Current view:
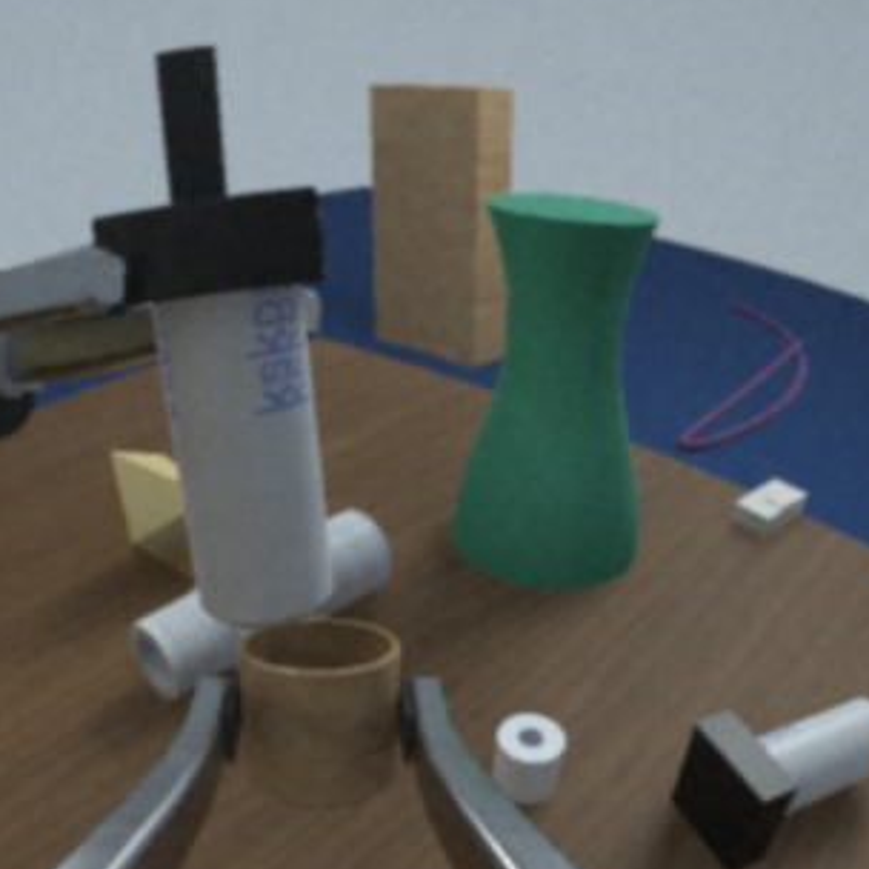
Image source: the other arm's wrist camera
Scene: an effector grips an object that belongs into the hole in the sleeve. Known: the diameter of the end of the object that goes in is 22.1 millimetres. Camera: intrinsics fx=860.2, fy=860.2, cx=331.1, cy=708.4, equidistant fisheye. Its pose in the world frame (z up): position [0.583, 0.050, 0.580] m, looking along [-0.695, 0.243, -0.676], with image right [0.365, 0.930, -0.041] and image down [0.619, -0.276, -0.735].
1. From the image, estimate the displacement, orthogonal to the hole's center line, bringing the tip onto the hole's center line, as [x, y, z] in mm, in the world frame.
[6.3, 6.8, 0.8]
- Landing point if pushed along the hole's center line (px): (268, 636)
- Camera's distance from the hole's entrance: 14.1 cm
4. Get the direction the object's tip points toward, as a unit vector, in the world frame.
[0.20, -0.02, -0.98]
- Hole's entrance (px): (319, 643)
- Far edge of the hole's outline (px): (317, 620)
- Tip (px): (267, 604)
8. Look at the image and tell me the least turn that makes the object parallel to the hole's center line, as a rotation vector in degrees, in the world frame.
[-7, -5, -1]
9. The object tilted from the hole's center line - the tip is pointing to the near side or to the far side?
Far side
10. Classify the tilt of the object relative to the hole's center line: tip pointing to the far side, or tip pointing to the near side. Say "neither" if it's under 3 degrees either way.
Far side
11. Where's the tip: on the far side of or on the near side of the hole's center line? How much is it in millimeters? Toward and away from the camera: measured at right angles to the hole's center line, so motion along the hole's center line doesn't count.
4.0 mm to the far side
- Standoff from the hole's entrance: 5.6 mm
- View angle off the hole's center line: 70 degrees
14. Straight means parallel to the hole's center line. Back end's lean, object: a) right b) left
b
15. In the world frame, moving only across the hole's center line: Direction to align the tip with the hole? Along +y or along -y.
+y
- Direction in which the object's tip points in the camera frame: [0.09, 0.85, 0.52]
